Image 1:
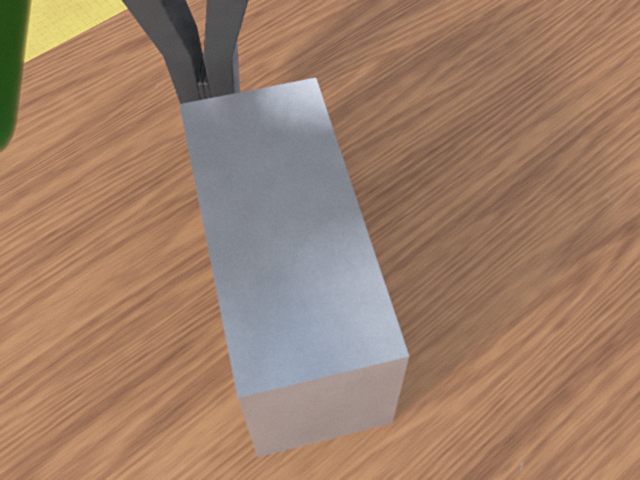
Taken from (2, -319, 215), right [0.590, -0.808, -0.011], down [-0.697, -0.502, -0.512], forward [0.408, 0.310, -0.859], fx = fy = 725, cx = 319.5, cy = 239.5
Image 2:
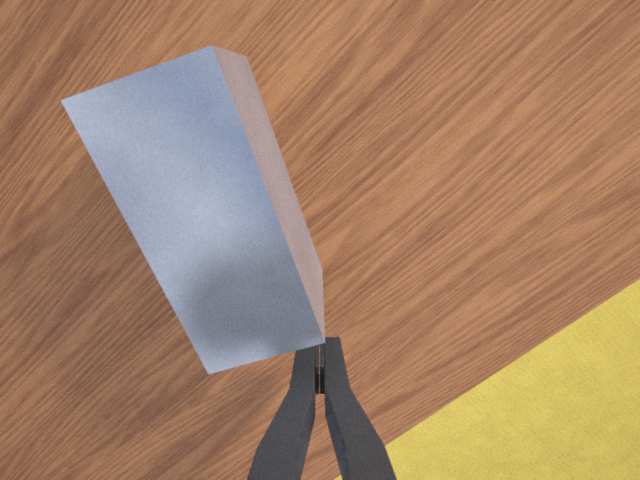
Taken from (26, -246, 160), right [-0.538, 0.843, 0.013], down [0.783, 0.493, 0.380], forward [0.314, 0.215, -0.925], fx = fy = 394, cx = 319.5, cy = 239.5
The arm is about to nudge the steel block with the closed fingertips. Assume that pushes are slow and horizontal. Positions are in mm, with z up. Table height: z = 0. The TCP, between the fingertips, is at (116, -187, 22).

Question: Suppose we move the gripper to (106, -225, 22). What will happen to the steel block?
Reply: It slides, and turns clockwise by about 15° (seen from above).
